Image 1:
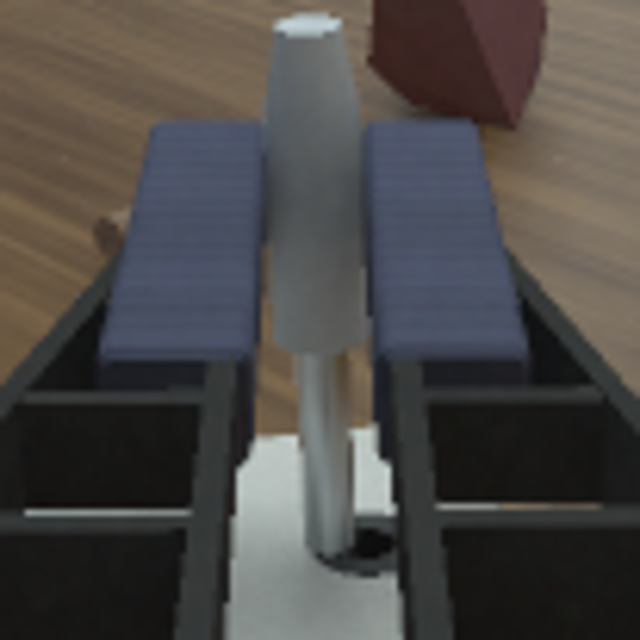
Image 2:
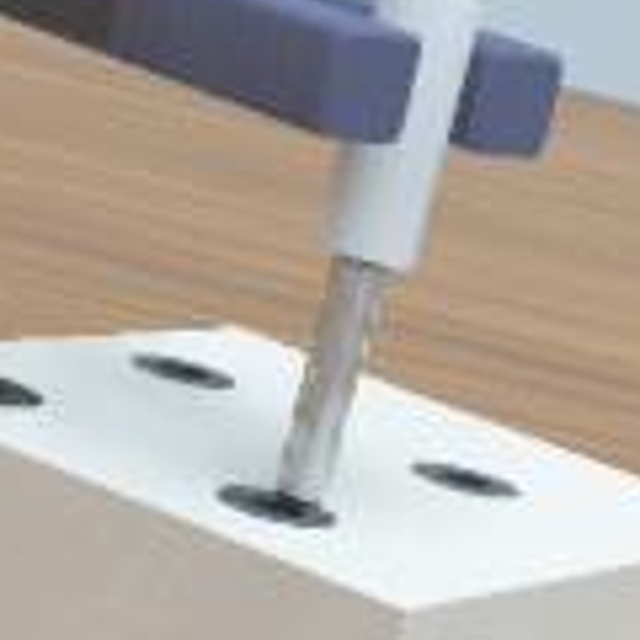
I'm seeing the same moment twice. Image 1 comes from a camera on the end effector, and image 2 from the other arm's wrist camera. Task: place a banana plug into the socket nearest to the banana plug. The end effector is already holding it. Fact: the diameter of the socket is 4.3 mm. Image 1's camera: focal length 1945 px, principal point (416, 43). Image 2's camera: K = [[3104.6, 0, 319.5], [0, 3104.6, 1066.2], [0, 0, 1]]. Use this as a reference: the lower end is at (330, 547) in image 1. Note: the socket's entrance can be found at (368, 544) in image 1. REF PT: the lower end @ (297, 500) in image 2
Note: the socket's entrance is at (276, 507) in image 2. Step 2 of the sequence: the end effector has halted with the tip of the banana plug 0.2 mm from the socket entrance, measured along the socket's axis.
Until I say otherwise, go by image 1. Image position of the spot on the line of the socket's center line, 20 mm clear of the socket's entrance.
(371, 306)
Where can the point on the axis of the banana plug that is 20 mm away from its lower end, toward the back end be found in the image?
(320, 309)
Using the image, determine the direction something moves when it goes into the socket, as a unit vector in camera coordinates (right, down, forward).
[-0.02, 0.96, 0.30]
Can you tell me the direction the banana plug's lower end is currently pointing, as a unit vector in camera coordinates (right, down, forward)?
[0.03, 0.95, 0.30]
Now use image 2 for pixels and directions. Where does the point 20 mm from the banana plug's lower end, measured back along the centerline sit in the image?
(371, 225)
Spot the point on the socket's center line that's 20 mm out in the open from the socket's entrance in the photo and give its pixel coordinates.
(342, 228)
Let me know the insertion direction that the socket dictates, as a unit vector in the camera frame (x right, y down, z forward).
[-0.23, 0.89, 0.40]
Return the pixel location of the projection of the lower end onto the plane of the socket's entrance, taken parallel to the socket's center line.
(297, 503)
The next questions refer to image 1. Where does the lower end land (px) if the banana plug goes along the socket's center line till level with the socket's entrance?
(330, 549)
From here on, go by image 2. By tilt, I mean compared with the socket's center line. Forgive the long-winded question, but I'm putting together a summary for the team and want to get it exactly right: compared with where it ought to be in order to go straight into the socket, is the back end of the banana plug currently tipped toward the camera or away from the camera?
Away
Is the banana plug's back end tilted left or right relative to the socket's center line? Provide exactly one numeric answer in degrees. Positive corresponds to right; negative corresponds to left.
+1
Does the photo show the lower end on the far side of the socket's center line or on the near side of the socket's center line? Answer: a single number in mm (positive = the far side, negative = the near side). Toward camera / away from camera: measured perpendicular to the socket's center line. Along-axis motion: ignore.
+3
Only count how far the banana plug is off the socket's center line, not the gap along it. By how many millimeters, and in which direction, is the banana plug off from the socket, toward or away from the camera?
3 mm away from the camera
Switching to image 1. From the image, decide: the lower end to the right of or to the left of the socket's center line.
left
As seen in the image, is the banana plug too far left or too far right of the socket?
Too far left
